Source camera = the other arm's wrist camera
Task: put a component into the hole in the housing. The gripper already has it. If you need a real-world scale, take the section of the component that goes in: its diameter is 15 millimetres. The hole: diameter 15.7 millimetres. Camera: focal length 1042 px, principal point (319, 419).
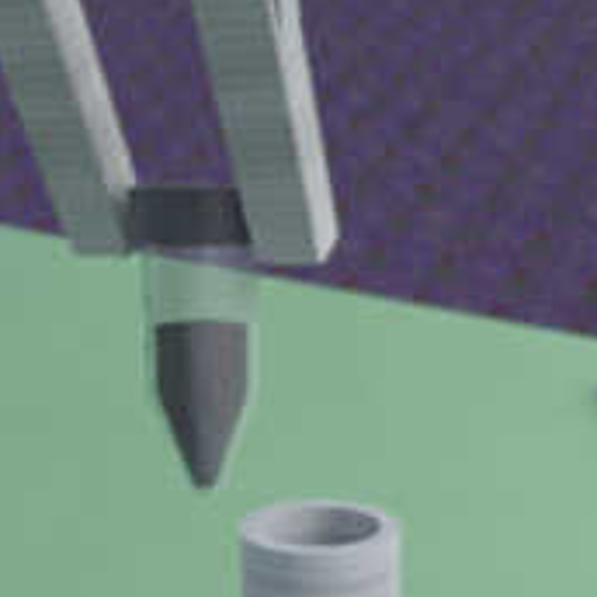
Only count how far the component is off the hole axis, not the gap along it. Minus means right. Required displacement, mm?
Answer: -15 mm
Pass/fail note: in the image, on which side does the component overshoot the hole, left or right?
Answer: Left
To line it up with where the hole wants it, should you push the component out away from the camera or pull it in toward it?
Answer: Pull in
